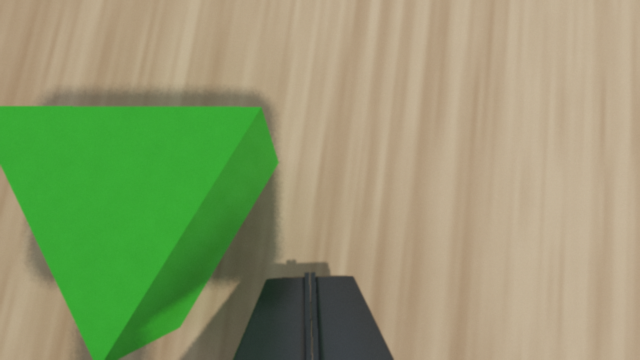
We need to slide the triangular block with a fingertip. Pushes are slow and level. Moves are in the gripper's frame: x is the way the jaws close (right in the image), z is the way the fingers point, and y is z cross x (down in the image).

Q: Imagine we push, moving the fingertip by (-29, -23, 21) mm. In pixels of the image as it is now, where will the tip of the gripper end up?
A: (172, 147)

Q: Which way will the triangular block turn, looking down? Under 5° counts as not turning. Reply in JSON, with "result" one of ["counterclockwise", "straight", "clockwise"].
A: {"result": "counterclockwise"}
